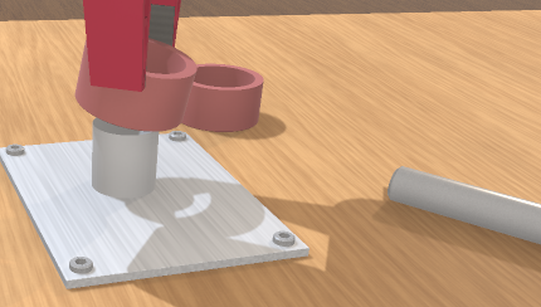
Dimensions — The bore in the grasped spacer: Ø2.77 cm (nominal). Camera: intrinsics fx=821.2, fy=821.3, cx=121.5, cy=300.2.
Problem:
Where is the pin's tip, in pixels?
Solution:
(126, 123)

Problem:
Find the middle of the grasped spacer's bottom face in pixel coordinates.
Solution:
(129, 106)

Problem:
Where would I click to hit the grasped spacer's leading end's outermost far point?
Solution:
(130, 86)

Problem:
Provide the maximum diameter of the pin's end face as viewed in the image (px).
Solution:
67 px

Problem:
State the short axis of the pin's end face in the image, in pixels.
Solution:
23 px

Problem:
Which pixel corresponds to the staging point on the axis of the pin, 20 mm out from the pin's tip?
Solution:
(128, 58)

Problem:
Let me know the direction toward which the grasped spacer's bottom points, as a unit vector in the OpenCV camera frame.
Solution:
[-0.22, 0.79, 0.57]

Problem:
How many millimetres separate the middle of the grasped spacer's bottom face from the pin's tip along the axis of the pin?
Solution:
4.9 mm

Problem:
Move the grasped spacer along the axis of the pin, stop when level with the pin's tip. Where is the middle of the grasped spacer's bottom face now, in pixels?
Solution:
(128, 121)

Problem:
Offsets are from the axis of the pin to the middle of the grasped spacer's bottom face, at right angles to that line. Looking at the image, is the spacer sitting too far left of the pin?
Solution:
No

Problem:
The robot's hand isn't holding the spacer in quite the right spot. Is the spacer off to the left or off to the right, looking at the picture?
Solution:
It's off to the right.

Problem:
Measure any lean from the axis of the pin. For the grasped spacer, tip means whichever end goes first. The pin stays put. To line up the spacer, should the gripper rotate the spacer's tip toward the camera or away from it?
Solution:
Rotate the tip 4° toward the camera.

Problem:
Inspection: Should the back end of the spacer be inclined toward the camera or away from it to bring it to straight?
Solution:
The back end should be inclined 4° away from the camera.

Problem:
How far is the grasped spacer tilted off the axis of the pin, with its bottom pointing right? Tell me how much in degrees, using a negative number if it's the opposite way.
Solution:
-10

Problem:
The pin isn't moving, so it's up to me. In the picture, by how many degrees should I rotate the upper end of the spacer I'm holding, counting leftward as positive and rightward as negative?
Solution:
10°
